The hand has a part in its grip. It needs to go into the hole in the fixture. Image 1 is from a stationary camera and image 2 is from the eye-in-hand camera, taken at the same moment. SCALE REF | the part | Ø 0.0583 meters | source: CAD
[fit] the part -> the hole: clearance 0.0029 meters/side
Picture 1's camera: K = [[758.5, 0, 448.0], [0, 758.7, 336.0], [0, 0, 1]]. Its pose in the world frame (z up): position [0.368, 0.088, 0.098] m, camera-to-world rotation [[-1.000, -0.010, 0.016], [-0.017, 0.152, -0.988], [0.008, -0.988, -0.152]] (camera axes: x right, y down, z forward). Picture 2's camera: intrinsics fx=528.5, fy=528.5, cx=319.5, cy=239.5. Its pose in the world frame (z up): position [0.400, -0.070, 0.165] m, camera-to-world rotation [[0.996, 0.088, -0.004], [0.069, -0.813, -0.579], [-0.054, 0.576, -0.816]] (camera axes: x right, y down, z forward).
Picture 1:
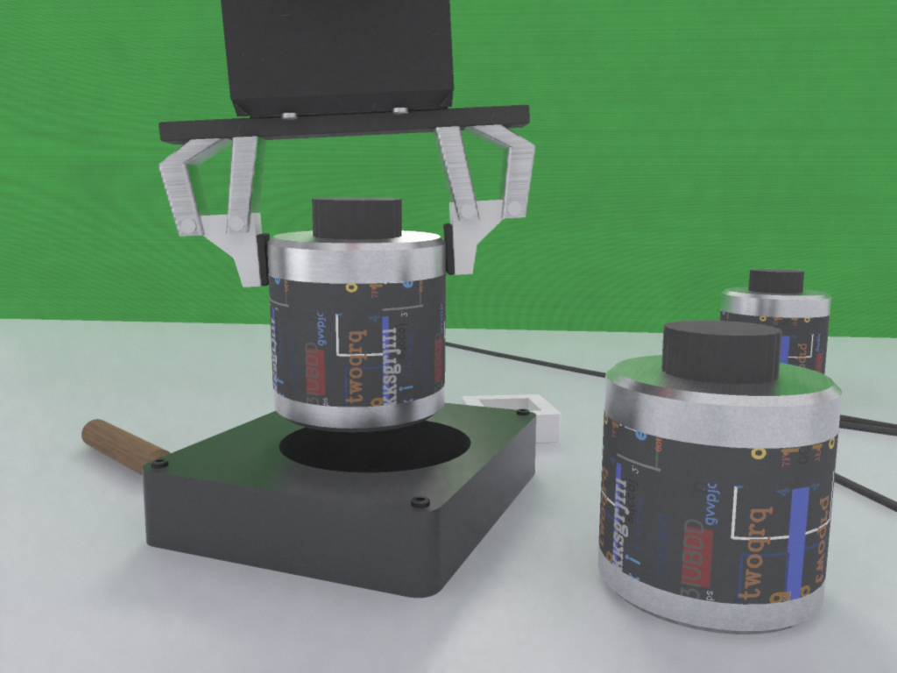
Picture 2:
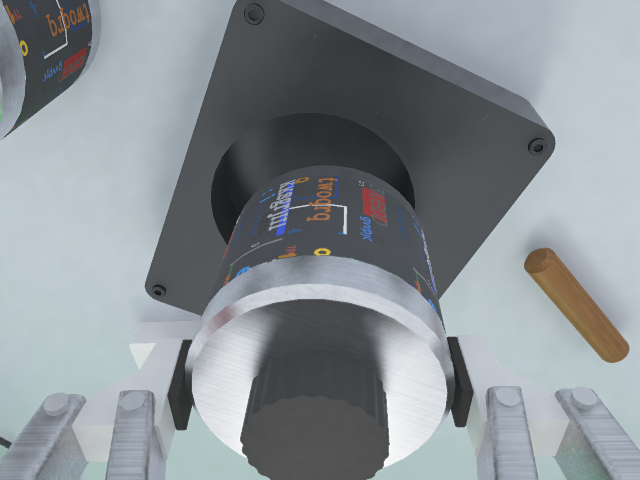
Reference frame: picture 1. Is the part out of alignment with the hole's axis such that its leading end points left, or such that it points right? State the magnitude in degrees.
0 deg

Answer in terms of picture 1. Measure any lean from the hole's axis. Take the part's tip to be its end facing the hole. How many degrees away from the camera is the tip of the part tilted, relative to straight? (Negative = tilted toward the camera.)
3°

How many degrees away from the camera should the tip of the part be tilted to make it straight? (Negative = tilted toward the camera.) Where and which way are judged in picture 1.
-3°

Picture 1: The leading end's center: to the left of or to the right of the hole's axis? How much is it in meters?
0.005 m left

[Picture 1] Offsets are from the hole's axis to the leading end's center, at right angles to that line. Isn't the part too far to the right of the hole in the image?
No

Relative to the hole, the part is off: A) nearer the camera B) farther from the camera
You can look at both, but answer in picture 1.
B

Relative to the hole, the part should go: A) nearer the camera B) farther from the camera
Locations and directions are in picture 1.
A
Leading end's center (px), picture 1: [360, 406]
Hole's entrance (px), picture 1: [376, 441]
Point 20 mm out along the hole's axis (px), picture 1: [375, 383]
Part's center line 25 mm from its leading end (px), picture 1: [359, 335]
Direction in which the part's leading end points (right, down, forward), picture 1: [-0.01, 0.98, 0.21]
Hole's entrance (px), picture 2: [312, 210]
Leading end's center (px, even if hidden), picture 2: [328, 250]
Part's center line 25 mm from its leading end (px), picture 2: [324, 301]
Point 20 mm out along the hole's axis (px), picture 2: [307, 247]
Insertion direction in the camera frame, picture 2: [0.05, -0.58, 0.82]
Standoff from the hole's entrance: 0.010 m
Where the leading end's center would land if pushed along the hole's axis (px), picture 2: [329, 231]
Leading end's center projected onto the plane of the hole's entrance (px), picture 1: [360, 435]
